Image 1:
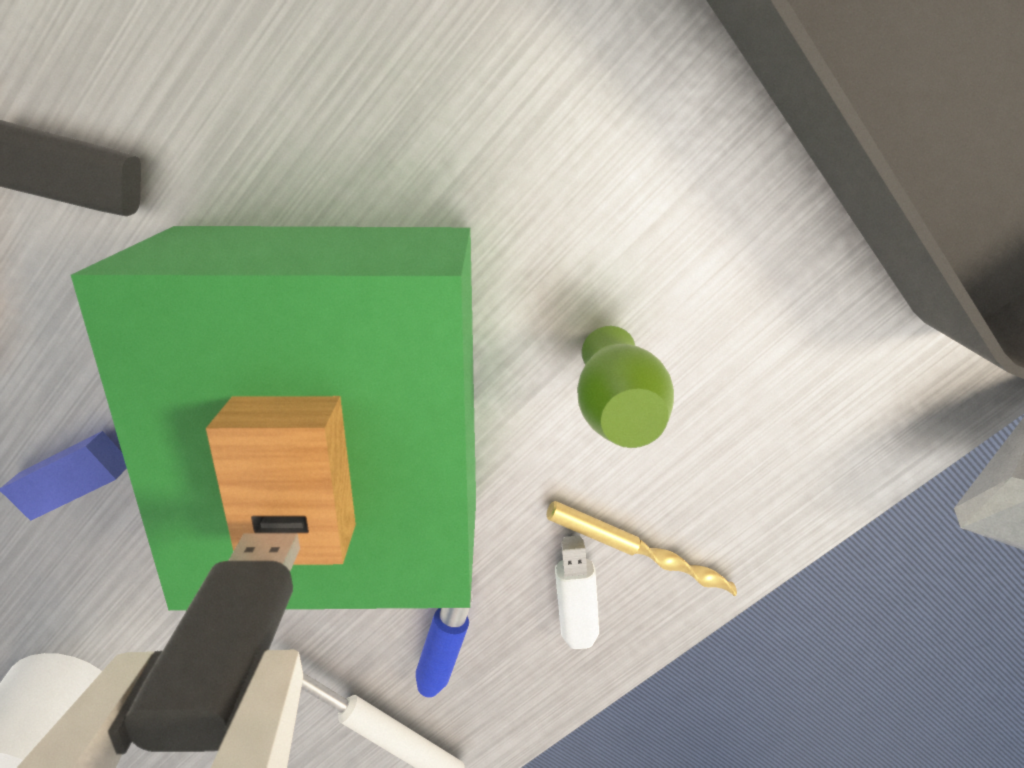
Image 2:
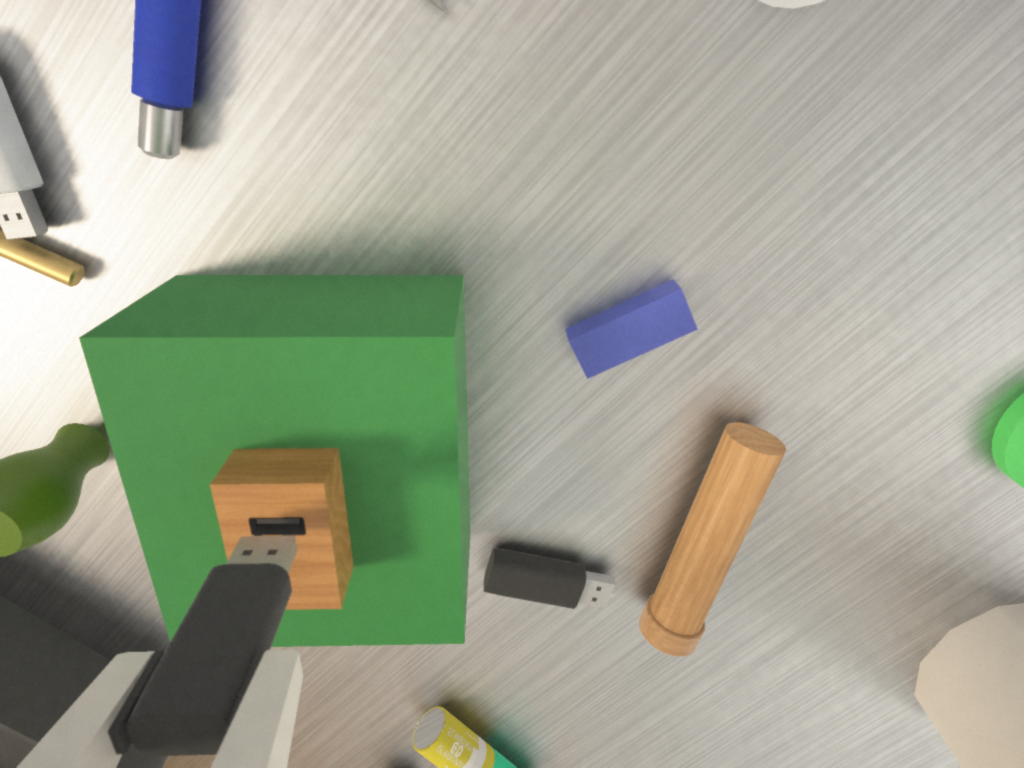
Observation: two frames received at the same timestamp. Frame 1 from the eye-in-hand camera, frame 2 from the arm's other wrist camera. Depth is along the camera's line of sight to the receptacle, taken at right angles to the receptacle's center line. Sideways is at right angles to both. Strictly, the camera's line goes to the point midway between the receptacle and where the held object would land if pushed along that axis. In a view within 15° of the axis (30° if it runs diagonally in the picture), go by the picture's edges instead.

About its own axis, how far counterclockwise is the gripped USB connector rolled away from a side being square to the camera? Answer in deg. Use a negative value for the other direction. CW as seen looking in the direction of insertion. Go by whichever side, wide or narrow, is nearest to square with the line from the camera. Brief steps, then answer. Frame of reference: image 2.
Across its tip, its midline runs from (242,543) to (296,542)
Square to the camera, that would run from (243,533) to (295,552)
So it's rolled about 28° counterclockwise
=> 28

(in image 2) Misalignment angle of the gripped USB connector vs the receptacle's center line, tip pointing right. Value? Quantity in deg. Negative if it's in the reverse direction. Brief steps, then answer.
Tip at (269,543)
30 mm back along its center line: (218,652)
If it were straight, that would be at (217,651)
The difference has a component of 1.0 px right
At about 5.69 px/mm, that's 1.0 / 5.69 = 0.2 mm
Its rear end leans asin(0.2 / 30) = 0° that way
=> 0

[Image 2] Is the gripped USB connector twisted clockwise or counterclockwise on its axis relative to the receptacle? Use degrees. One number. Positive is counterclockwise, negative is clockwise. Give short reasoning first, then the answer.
Across its tip, its midline runs from (242,543) to (296,542)
Matched to the receptacle, that would run from (242,543) to (296,542)
So it's rolled about 0°
=> 0

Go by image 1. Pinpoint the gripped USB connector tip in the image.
(272,540)

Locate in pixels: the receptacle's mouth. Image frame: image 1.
(280,524)

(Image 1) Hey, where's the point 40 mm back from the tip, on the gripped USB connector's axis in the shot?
(194,696)

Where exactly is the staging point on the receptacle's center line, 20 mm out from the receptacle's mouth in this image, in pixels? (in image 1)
(249,586)

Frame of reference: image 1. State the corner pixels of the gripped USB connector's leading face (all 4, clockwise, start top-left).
(243,532), (297,532), (300,548), (246,548)

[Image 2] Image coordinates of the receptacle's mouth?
(277,526)

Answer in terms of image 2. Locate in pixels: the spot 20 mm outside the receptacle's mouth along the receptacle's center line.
(247,588)

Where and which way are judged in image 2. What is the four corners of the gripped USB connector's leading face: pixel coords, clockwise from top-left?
(240,535), (295,534), (298,550), (244,551)

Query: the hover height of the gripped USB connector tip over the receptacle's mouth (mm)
5.8 mm

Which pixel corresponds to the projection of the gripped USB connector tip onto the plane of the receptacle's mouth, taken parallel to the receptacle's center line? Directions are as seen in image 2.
(277,526)

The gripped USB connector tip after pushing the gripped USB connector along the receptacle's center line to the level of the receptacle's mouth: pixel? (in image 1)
(280,524)
